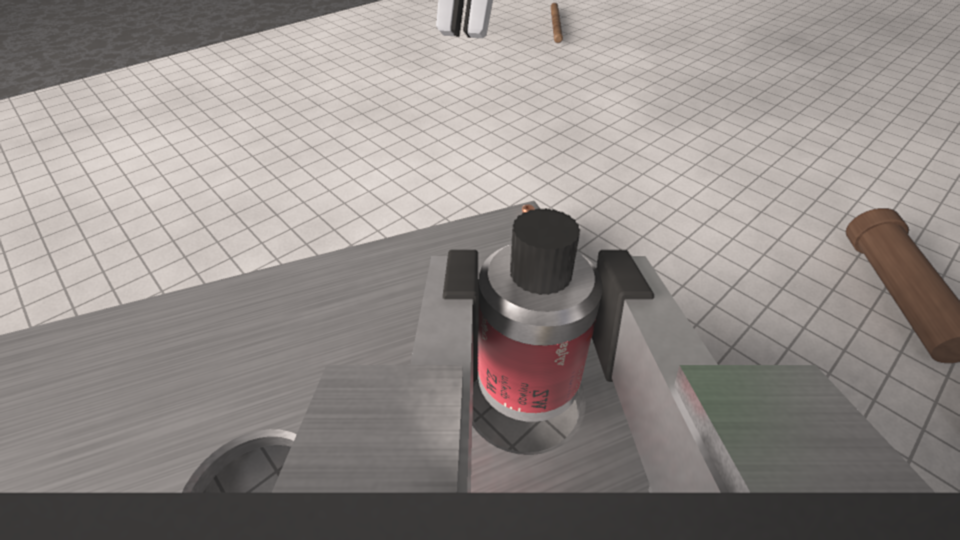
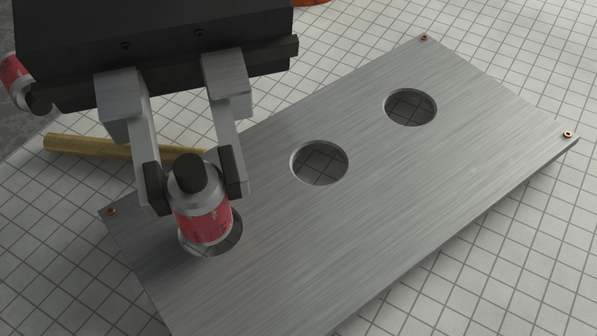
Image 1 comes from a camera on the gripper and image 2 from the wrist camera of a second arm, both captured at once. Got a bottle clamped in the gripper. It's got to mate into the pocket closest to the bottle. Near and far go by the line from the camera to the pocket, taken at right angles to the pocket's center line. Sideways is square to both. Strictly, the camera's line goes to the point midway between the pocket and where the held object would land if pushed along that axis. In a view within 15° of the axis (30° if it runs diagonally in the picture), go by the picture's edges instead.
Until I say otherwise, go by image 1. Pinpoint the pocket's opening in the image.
(524, 395)
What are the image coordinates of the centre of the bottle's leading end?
(528, 380)
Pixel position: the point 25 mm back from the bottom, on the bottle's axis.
(535, 317)
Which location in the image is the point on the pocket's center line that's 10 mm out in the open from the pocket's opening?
(526, 375)
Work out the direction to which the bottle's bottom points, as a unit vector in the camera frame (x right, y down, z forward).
[0.00, 0.74, 0.67]
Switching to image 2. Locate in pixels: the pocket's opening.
(210, 228)
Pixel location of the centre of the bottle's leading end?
(207, 224)
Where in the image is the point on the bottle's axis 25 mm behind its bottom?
(198, 198)
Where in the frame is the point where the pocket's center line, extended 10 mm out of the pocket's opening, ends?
(207, 218)
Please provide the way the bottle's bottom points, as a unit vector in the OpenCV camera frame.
[0.01, 0.58, 0.82]
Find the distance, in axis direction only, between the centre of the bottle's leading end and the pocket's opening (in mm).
6.1
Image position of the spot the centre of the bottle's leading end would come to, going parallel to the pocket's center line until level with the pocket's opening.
(209, 230)
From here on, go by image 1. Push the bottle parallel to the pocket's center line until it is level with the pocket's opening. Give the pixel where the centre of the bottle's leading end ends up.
(526, 392)
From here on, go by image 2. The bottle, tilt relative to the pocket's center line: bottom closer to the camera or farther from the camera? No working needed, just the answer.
Farther
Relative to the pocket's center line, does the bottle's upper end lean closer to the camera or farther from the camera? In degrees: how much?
3 degrees closer
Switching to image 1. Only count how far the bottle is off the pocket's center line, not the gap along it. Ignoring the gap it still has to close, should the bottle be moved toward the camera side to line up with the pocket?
Yes
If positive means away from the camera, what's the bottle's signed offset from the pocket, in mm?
+1.0 mm
